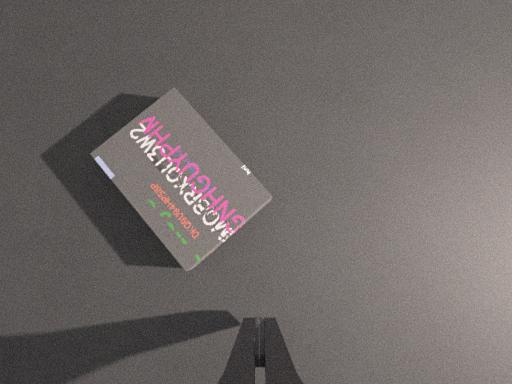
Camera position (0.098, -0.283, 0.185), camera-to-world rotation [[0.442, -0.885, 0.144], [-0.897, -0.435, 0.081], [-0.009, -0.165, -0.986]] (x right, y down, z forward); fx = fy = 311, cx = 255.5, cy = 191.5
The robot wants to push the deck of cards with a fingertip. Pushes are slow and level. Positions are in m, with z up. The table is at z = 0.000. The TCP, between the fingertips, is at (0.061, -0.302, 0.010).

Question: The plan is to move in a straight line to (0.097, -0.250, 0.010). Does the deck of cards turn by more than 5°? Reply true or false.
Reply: false

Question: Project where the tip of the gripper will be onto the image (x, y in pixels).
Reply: (205, 219)

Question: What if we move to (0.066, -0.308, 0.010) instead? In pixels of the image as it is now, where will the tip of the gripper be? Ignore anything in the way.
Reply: (274, 318)

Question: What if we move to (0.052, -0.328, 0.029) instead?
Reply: (302, 377)
